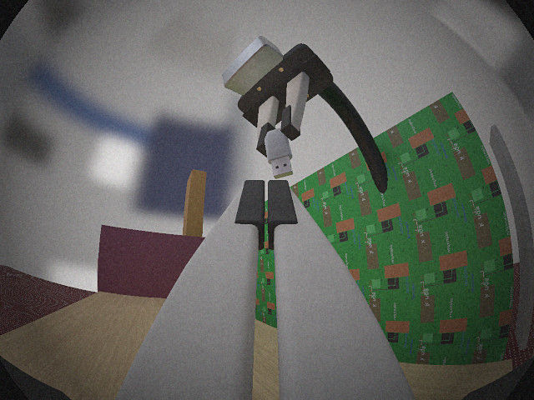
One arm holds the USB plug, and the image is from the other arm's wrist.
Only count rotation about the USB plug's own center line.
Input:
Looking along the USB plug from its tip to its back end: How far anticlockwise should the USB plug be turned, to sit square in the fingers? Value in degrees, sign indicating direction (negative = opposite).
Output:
+27
